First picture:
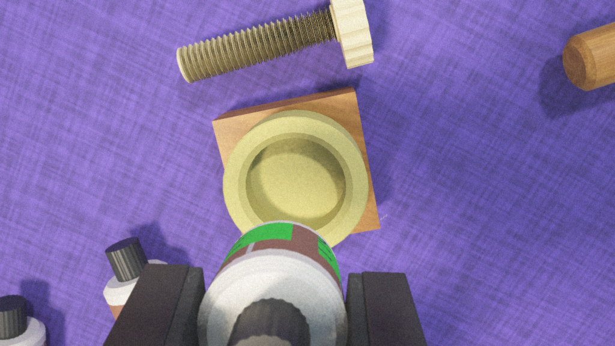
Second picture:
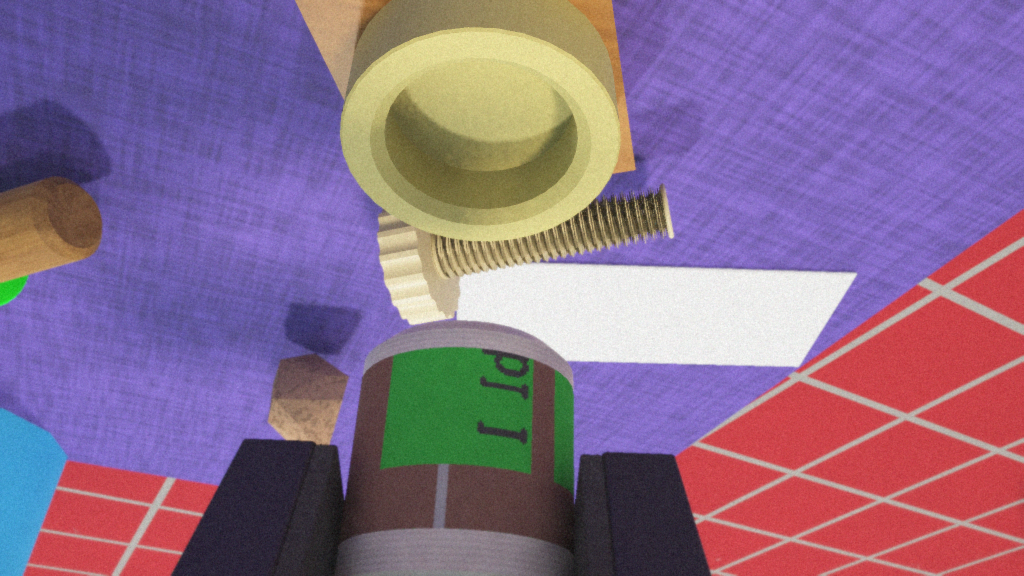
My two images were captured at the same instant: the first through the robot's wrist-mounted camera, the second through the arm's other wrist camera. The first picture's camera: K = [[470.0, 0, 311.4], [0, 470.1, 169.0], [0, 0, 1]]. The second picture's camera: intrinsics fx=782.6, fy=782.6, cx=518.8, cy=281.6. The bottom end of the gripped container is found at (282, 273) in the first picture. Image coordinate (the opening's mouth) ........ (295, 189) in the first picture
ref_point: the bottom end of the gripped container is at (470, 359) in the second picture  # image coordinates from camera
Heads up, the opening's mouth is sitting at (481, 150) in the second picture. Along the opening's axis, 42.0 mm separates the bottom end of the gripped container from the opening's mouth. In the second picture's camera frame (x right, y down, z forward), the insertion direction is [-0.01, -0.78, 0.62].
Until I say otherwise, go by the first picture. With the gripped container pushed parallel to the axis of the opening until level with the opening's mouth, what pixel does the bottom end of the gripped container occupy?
(295, 206)
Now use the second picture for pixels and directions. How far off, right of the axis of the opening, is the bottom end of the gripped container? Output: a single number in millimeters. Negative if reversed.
-1
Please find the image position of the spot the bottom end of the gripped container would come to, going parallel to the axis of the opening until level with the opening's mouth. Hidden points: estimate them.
(478, 124)
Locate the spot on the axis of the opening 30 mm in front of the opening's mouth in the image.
(476, 305)
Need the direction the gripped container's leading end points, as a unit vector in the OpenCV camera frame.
[0.03, -0.86, 0.51]
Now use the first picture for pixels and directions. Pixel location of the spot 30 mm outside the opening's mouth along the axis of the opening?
(286, 228)
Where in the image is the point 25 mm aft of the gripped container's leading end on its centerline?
(272, 326)
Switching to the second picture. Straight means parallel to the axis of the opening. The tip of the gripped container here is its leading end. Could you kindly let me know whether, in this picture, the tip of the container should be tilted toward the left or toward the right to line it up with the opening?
The tip should be tilted toward the left.
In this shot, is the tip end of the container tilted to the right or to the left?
It's tilted to the right.
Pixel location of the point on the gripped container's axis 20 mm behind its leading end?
(458, 534)
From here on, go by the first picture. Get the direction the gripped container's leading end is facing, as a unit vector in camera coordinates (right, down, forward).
[0.00, -0.13, 0.99]
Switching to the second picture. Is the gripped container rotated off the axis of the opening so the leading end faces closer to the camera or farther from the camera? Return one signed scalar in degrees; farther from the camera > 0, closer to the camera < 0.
-8
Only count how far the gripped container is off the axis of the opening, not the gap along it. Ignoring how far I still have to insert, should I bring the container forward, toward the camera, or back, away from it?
I should bring it back.
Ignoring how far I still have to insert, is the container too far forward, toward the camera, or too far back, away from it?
It's too far forward.
